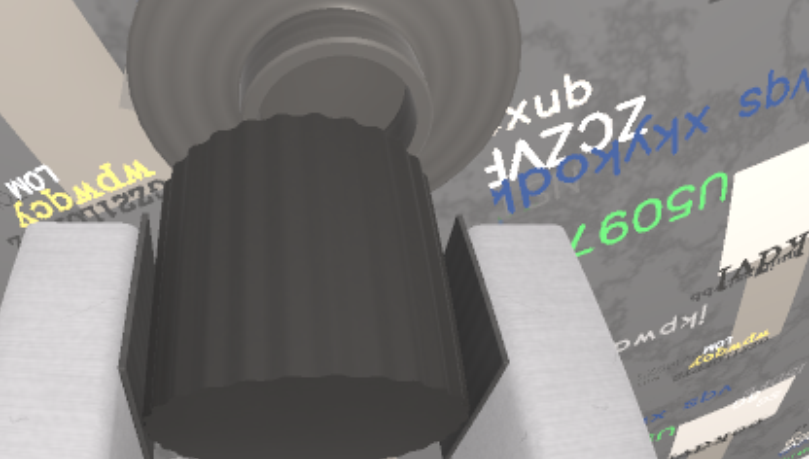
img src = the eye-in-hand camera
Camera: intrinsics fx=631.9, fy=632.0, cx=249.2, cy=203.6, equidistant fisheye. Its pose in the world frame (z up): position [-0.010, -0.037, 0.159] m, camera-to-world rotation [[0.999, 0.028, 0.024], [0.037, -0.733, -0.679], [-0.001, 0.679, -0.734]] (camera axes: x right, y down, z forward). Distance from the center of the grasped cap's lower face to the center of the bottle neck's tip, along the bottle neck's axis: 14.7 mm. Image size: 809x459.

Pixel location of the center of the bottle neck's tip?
(337, 126)

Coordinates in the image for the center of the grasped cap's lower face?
(296, 208)

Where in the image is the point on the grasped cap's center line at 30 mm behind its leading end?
(305, 431)

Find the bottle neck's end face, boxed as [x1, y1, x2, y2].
[243, 43, 430, 196]

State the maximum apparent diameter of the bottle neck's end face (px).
188 px

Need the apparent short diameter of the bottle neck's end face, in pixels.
152 px

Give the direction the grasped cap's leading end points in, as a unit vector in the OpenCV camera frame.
[0.00, -0.80, 0.60]

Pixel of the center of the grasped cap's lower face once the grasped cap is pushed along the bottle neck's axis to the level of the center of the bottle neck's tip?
(290, 140)

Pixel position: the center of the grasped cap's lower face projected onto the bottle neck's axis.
(349, 192)

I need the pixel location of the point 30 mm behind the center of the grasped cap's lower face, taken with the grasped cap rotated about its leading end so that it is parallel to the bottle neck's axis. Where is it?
(310, 412)

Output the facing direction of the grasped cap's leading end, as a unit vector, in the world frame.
[0.00, 0.17, -0.98]

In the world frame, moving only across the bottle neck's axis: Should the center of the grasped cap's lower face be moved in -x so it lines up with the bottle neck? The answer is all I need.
No

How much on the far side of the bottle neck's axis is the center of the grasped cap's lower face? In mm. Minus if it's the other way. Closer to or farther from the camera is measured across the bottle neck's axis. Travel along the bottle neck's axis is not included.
1.6

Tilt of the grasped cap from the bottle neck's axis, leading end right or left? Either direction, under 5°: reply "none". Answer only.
none

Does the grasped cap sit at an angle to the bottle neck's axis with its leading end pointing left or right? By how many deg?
Right, 2°

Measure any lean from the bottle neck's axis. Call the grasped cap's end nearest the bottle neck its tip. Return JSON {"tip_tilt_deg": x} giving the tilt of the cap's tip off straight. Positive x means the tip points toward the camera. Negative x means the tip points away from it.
{"tip_tilt_deg": 10}

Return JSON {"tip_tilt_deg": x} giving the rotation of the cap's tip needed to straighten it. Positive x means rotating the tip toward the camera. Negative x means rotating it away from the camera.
{"tip_tilt_deg": -10}

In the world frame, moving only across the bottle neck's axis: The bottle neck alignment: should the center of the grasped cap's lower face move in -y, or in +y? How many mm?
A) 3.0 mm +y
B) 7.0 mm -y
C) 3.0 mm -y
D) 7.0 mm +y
A

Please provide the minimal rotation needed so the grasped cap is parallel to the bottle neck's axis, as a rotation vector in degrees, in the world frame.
[-10, 0, 0]
